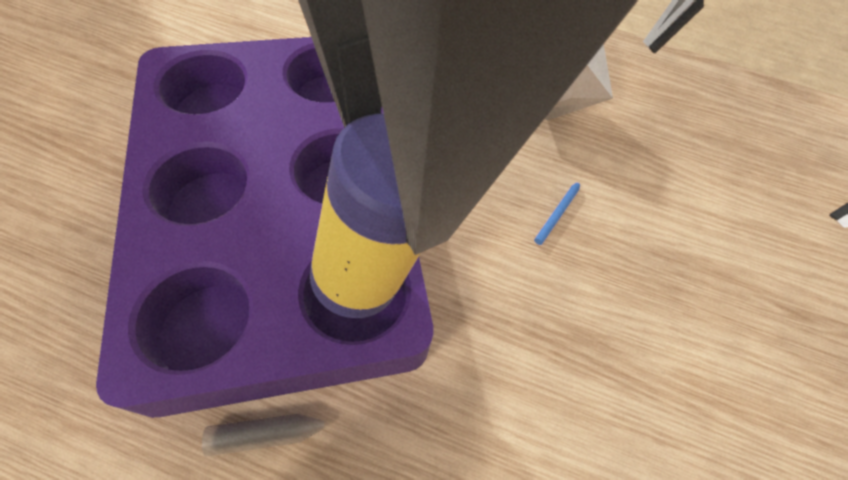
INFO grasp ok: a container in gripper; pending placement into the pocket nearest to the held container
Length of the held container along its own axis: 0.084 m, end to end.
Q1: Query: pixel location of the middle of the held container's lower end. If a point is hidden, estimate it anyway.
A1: (354, 278)
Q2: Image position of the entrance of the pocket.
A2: (355, 289)
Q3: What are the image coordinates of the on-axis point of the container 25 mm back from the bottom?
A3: (364, 252)
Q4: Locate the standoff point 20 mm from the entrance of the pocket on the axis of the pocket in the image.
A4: (352, 271)
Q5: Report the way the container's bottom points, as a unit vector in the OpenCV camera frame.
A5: [-0.29, 0.48, 0.83]
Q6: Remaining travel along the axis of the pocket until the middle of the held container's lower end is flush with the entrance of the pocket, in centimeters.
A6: 0.61 cm
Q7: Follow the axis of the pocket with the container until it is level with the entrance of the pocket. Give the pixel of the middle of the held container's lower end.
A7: (355, 283)
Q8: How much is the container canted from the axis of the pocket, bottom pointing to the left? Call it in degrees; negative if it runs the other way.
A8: 13
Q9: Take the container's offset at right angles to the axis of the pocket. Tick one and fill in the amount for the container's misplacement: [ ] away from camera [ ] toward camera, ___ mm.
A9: Away from camera, 2.9 mm
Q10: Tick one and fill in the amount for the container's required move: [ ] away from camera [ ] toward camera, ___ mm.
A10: Toward camera, 2.9 mm
